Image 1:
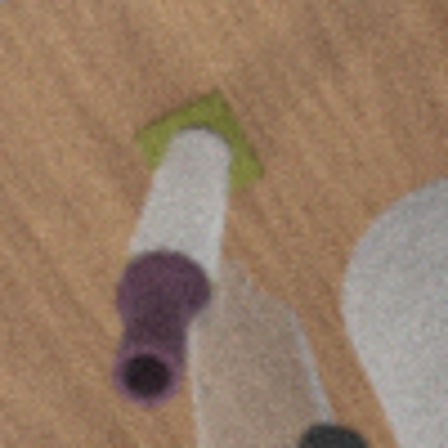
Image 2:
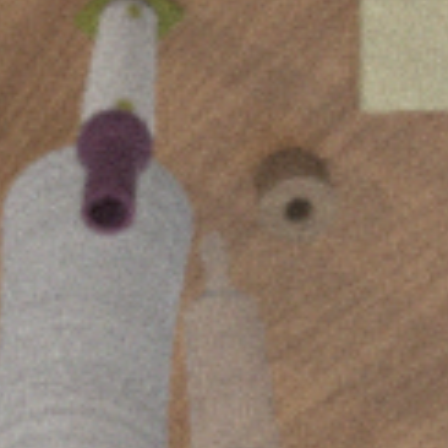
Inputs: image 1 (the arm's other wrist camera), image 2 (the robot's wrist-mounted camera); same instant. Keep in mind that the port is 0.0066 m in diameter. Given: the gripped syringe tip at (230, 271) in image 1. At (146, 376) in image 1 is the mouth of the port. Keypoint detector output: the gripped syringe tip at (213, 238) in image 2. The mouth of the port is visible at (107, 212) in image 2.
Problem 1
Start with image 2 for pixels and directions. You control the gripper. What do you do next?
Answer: Swing the gripped syringe's rear end 7 degrees toward the viewer, pivoting on its tip. Move the gripped syringe 18 mm to the left and 5 mm toward the viewer. Then guide it straight in.
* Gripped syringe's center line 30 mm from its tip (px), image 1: (257, 398)
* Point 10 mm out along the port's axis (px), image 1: (137, 416)
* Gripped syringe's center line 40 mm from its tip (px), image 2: (234, 427)
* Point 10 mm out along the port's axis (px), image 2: (104, 246)
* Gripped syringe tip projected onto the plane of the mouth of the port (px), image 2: (213, 237)
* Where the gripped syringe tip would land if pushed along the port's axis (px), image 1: (230, 269)
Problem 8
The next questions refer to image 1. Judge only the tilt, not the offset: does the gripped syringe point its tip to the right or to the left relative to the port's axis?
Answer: Left
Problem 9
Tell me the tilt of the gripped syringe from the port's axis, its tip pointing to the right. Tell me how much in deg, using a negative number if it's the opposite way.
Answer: -7
